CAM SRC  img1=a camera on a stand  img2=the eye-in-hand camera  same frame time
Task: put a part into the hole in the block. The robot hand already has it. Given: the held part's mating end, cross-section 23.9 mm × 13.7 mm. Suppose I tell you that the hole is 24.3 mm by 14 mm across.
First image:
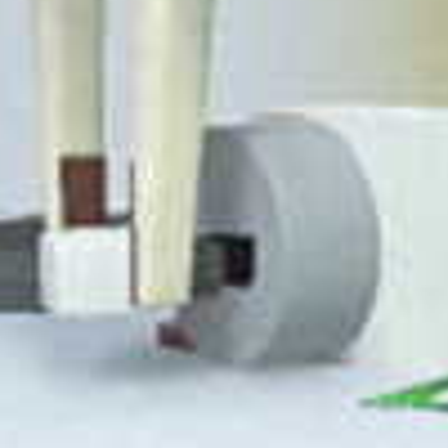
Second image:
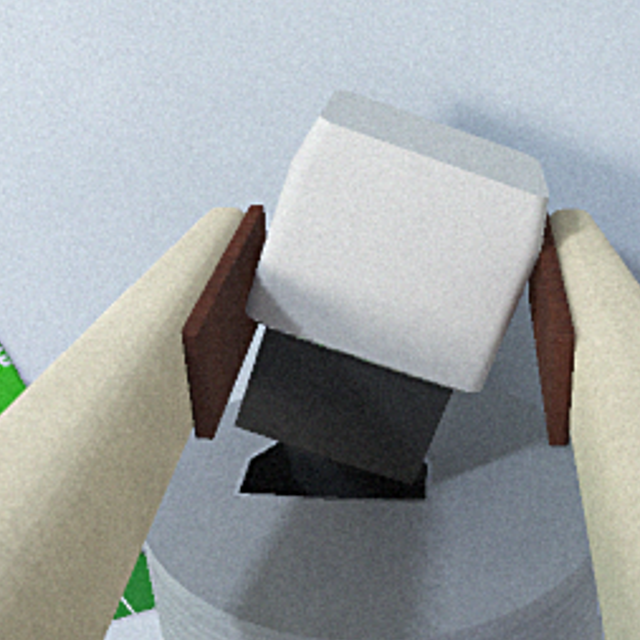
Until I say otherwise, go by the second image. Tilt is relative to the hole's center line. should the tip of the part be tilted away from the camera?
no
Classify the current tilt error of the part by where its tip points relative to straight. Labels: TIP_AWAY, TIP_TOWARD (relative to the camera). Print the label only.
TIP_AWAY
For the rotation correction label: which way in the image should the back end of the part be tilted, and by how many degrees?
Left, 20°
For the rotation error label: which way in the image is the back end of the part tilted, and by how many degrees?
Right, 20°
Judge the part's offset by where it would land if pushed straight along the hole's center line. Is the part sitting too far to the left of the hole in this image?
Yes
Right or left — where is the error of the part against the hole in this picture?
Left
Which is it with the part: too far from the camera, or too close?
Too far from the camera, 0.9 mm.
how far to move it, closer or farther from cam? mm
closer, 0.9 mm
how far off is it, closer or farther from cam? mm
farther, 0.9 mm
